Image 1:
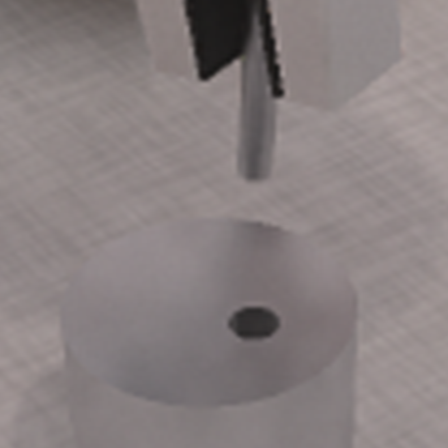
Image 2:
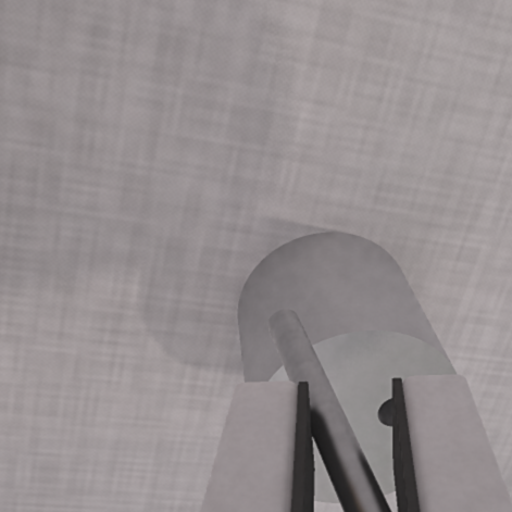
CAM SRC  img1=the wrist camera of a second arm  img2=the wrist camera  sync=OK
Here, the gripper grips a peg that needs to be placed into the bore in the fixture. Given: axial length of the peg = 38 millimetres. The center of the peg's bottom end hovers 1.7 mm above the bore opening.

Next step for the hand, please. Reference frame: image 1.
Tilt the peg's tail end 4° left and 9° away from the camera, pivoting on its leading end. Shift the peg 25.5 mm toward the camera. Then slide it straight in.
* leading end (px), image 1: [254, 172]
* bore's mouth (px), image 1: [254, 323]
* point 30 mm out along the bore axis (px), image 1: [248, 87]
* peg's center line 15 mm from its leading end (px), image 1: [260, 75]
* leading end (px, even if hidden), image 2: [282, 320]
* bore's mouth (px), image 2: [395, 411]
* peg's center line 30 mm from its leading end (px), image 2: [363, 502]
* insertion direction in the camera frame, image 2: [-0.17, -0.41, 0.89]
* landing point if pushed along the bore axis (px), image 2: [280, 313]
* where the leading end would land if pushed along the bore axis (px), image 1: [254, 183]
